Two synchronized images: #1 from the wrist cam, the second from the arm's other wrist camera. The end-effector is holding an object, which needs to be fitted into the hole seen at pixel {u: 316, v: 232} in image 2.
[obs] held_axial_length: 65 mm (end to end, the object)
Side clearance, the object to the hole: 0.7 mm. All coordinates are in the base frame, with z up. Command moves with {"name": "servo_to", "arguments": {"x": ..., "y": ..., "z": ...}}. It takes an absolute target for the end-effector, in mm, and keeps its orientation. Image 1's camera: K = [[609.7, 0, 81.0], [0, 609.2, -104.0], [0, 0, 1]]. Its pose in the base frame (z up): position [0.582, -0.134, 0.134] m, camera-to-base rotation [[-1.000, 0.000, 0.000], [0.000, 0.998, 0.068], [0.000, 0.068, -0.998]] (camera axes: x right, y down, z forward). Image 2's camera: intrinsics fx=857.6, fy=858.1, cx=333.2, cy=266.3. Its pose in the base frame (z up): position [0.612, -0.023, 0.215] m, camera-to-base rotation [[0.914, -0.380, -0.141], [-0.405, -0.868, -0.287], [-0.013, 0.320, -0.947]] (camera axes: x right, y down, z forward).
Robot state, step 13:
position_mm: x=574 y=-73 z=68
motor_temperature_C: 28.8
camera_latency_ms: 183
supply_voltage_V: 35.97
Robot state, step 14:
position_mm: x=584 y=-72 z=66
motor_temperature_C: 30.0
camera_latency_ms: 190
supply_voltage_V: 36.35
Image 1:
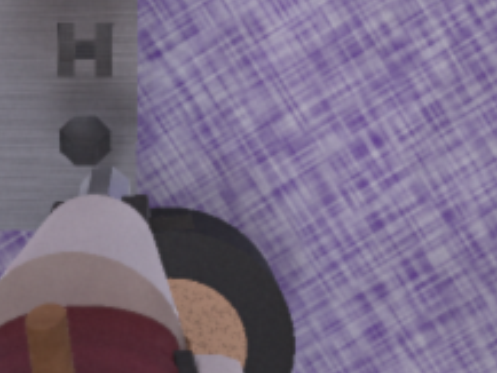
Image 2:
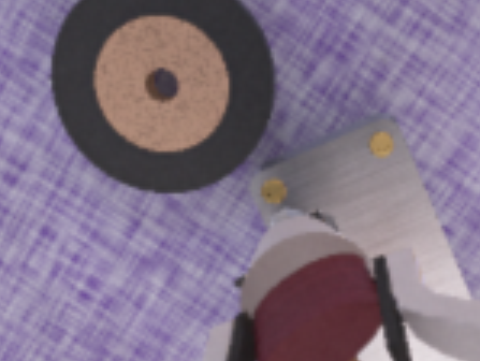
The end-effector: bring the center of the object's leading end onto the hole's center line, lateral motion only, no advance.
{"name": "servo_to", "arguments": {"x": 588, "y": -78, "z": 66}}
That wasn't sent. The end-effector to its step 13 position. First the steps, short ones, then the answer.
Now at x=584 y=-72 z=66
Move by x=-10 y=-1 z=2
x: 584 - 10 = 574
y: -72 - 1 = -73
z: 66 + 2 = 68
Final answer: {"name": "servo_to", "arguments": {"x": 574, "y": -73, "z": 68}}
